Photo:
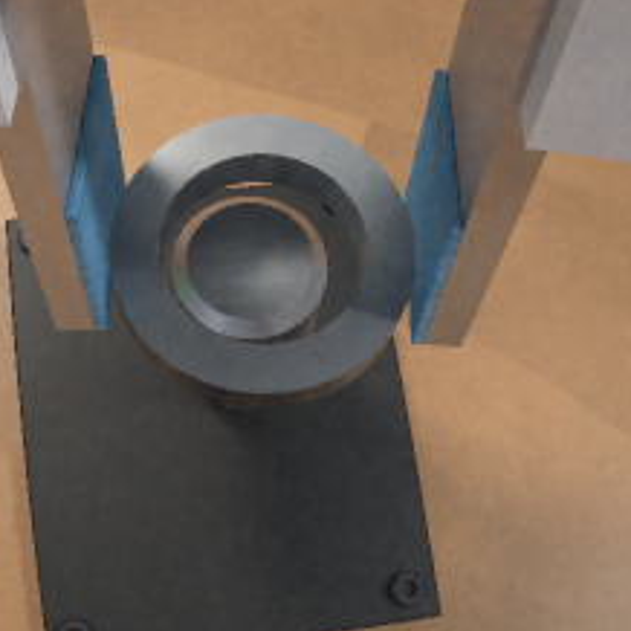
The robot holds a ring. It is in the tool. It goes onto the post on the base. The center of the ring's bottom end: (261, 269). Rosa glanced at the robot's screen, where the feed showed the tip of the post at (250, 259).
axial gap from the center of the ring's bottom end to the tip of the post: 6.6 mm
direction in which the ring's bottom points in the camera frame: [-0.03, 0.15, 0.99]

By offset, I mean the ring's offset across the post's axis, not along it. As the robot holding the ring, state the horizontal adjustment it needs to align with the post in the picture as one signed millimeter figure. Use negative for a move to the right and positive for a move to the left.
+1.5 mm

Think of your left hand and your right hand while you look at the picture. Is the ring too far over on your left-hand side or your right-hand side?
It's too far over on the right-hand side.
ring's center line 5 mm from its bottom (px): (262, 253)
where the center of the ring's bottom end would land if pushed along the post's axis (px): (259, 287)

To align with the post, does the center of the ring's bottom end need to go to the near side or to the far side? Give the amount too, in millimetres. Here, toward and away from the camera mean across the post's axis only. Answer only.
far side, 4.0 mm
